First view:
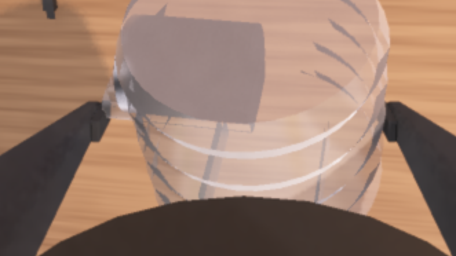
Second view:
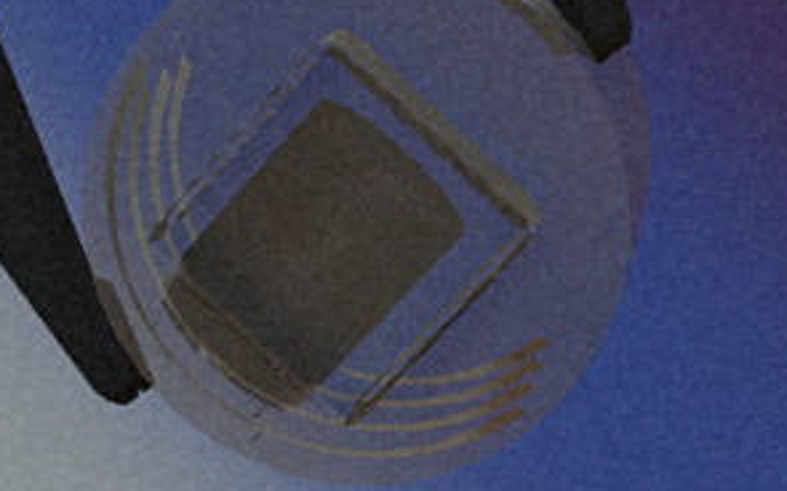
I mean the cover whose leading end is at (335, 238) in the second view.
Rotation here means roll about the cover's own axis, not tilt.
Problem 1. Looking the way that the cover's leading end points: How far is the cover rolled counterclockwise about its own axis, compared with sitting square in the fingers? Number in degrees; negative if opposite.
-11
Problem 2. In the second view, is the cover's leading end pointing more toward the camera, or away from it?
Toward
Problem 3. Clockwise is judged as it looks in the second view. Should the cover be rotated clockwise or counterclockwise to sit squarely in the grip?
Clockwise
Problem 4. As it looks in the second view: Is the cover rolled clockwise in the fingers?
No
